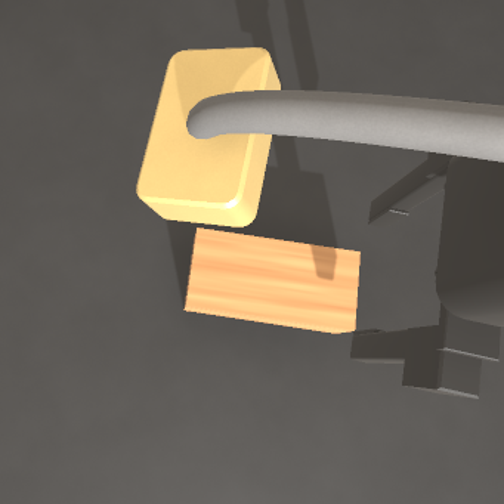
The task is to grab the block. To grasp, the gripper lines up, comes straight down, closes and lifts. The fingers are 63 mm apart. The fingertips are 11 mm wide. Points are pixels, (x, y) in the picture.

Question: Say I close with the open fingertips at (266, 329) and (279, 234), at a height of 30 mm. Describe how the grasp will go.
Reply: It's held firmly, and lifts cleanly.
